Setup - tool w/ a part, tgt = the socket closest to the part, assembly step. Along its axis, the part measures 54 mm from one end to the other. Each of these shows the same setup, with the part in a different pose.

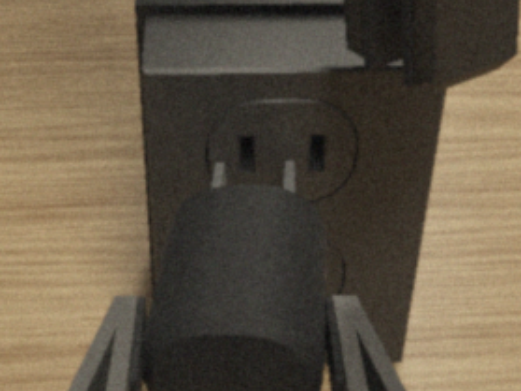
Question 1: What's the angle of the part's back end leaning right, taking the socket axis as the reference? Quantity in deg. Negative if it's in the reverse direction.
-7
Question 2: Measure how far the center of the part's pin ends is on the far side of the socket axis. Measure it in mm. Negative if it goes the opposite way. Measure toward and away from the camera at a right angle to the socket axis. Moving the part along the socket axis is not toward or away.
+3.3
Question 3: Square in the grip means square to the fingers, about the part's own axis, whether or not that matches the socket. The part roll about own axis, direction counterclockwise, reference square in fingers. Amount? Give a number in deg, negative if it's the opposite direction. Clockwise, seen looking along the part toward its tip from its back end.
+5
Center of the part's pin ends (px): (256, 175)

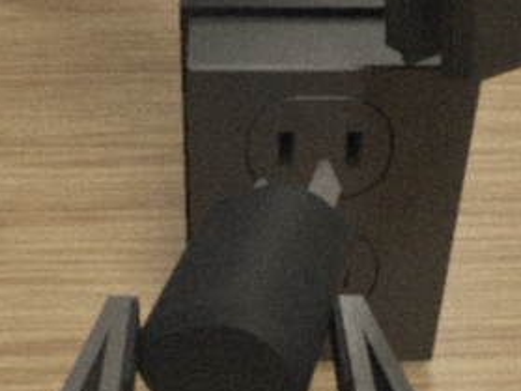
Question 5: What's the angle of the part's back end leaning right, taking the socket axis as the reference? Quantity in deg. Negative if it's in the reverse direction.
-16
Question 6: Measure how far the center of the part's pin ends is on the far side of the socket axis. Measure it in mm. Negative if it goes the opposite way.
+1.6
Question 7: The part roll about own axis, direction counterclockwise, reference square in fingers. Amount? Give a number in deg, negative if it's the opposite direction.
+27
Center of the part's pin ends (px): (299, 183)

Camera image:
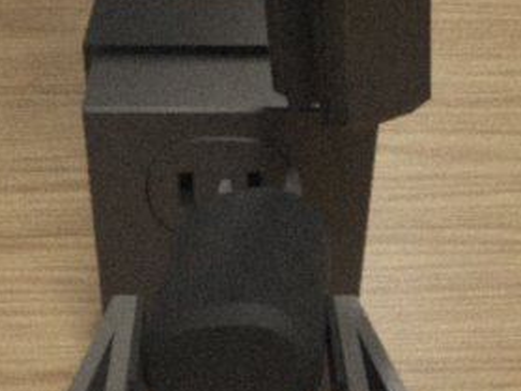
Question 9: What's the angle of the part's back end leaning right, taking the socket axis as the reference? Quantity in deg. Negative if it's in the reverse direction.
-7
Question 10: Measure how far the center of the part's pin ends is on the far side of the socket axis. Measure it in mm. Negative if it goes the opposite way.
-1.1
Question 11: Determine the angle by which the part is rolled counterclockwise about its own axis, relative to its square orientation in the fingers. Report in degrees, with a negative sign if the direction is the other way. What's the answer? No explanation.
+15
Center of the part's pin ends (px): (262, 187)

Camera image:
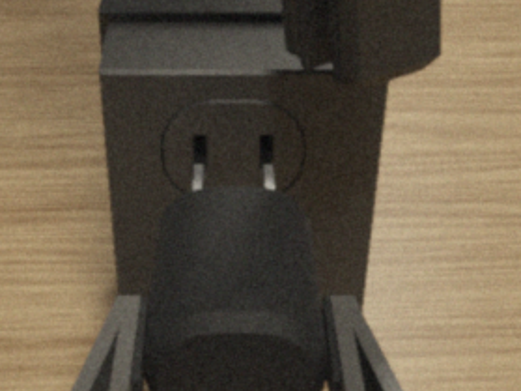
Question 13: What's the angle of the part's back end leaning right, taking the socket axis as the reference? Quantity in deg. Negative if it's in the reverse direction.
0
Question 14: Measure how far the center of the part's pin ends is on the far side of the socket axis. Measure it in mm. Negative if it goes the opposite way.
0.0
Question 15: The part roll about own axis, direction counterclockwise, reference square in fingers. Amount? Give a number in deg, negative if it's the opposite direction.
0
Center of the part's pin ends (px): (233, 178)

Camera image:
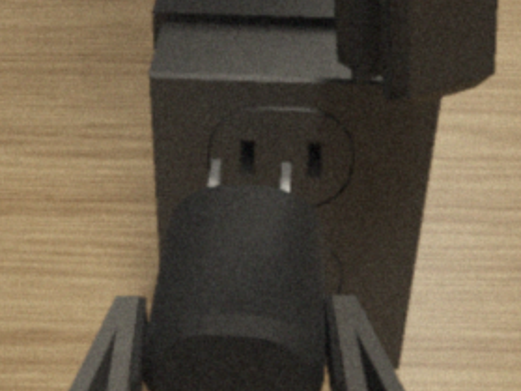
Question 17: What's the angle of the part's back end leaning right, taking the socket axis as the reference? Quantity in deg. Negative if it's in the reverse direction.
0
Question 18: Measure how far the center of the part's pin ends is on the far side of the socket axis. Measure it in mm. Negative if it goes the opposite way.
-1.0
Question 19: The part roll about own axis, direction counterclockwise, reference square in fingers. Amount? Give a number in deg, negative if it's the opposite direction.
0
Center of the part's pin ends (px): (251, 175)

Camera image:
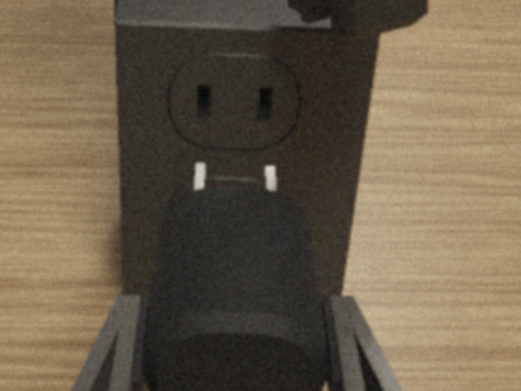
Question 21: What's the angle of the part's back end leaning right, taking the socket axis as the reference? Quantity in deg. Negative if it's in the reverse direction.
0
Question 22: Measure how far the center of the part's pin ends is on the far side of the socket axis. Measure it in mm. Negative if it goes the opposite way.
-0.1
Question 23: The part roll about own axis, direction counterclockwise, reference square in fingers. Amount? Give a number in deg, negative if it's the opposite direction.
-2
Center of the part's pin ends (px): (234, 178)

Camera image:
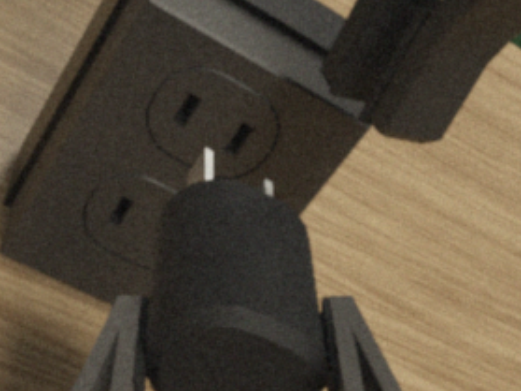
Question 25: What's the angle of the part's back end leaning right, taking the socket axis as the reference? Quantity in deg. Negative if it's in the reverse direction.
0
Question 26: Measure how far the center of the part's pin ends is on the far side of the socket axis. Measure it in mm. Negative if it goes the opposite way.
-3.5
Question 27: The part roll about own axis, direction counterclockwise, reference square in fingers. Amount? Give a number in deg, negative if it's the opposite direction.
-31
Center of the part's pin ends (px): (230, 177)
